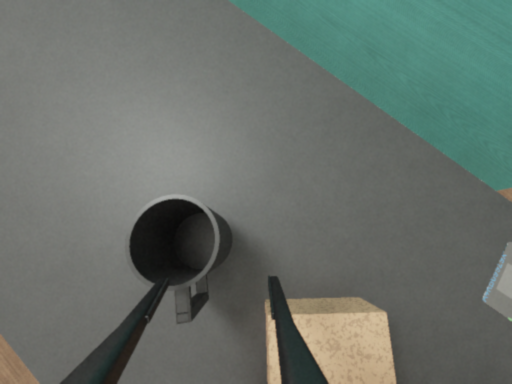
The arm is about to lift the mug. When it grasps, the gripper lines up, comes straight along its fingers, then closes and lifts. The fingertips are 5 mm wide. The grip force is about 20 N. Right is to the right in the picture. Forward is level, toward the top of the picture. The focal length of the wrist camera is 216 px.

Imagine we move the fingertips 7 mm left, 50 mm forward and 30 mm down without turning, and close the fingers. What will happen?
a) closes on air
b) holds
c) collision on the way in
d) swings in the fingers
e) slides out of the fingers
b
